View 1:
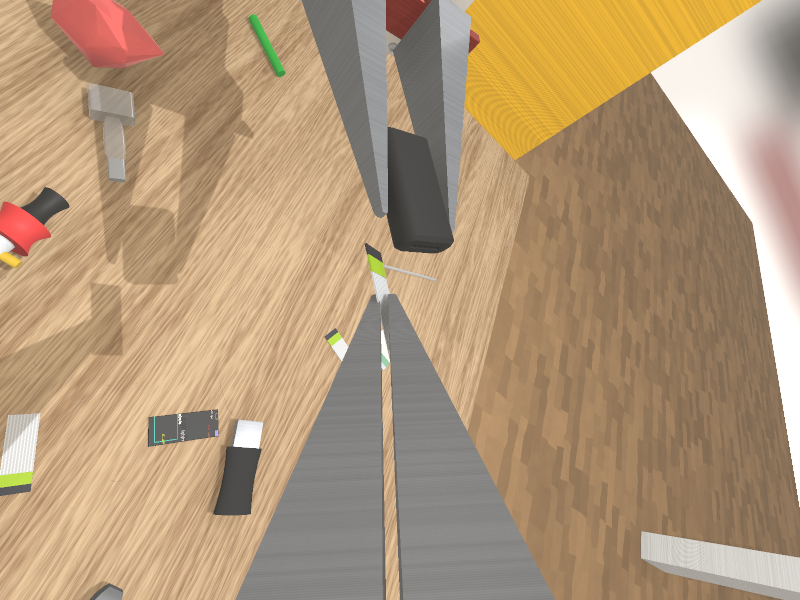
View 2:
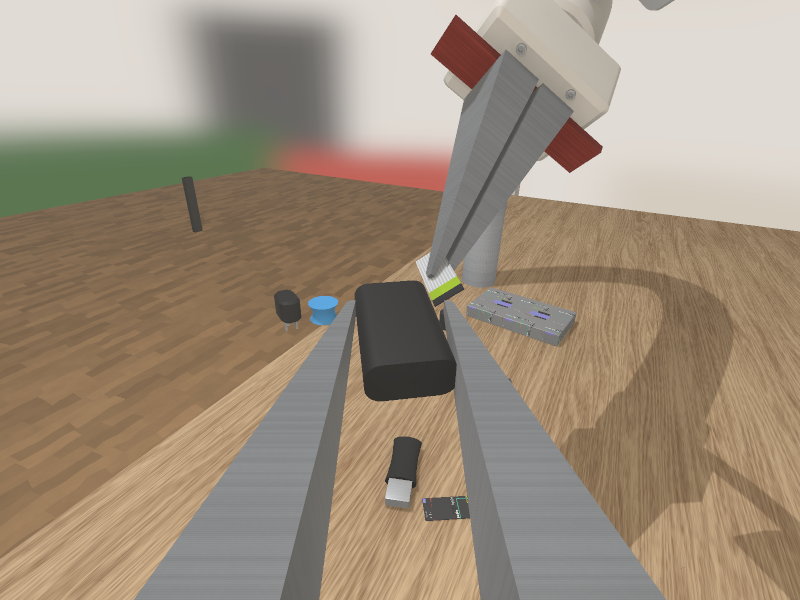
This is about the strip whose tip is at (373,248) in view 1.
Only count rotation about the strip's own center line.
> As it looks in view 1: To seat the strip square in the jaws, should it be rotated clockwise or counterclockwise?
clockwise
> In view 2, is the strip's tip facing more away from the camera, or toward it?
toward
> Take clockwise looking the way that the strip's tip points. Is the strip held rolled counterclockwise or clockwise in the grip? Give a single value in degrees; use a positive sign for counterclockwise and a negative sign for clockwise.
+21.7
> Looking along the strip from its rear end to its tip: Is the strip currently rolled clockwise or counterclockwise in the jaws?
counterclockwise
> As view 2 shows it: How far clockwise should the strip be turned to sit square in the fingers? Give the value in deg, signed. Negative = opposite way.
-21.7
